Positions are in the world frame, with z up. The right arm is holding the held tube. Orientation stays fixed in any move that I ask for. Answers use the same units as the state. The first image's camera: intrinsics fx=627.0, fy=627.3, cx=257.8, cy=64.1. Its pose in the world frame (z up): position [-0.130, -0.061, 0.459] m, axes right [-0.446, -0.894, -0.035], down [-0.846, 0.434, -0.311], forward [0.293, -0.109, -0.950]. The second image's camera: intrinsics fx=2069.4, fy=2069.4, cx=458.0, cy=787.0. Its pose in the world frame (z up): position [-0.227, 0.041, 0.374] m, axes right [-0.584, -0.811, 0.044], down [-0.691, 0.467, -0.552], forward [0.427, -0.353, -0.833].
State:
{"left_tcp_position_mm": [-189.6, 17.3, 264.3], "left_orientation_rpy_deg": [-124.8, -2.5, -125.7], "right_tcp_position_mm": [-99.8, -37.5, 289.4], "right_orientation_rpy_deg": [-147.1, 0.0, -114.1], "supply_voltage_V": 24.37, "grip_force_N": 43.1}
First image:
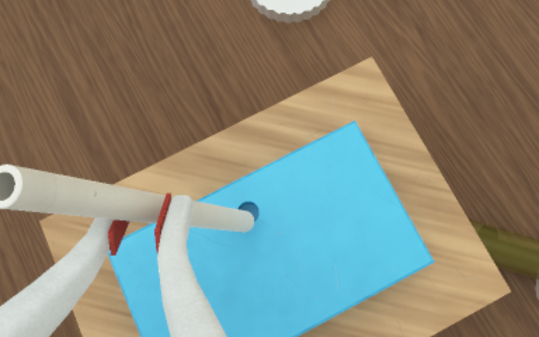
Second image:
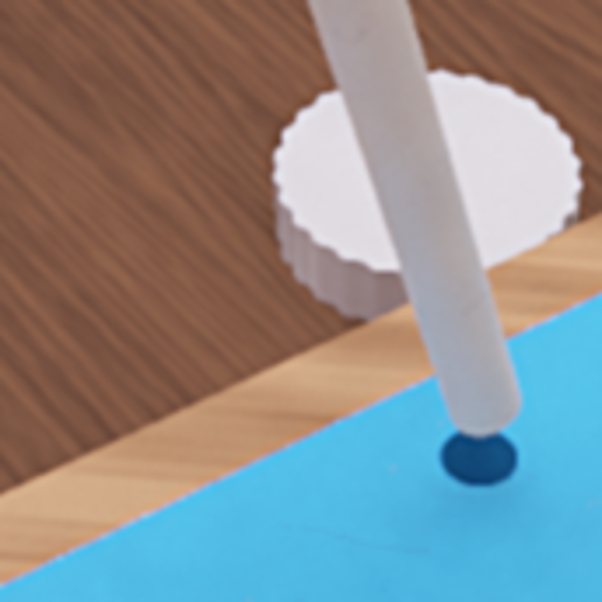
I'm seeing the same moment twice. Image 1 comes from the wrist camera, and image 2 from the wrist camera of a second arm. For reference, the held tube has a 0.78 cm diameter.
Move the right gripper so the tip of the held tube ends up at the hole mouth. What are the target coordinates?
[-96.2, -40.1, 276.7]
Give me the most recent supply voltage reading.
24.37 V
